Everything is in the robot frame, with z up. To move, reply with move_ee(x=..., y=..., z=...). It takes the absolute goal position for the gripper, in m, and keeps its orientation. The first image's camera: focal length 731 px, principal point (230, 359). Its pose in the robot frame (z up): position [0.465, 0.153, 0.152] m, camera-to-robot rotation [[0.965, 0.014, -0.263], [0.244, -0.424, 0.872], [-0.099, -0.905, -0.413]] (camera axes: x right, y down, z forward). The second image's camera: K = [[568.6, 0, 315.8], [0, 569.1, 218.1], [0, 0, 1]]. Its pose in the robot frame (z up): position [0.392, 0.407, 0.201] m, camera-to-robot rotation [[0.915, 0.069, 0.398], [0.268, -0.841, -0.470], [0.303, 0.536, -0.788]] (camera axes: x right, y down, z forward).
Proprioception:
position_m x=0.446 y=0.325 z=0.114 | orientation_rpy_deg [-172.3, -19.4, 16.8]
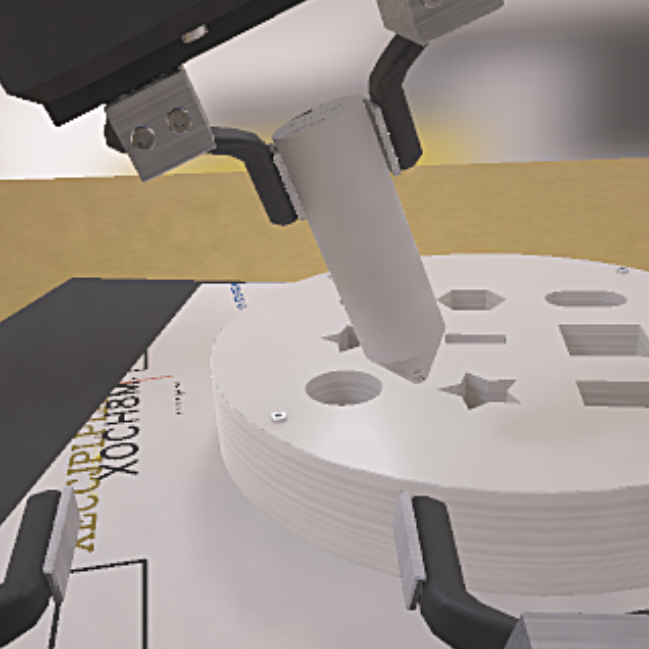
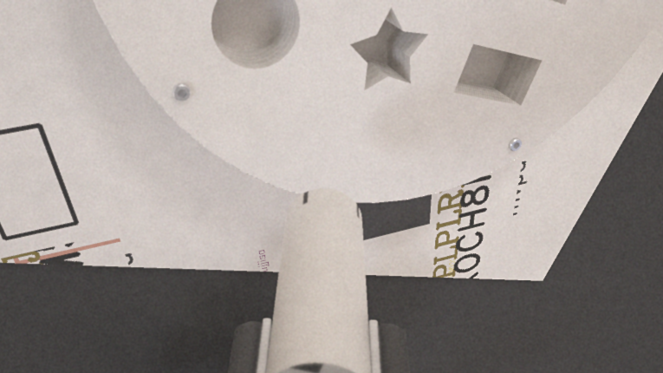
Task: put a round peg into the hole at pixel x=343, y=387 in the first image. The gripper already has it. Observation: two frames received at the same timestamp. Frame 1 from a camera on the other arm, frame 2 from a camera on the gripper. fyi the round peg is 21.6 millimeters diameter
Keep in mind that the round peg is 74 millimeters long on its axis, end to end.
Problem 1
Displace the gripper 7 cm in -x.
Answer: move_ee(x=0.376, y=0.325, z=0.114)
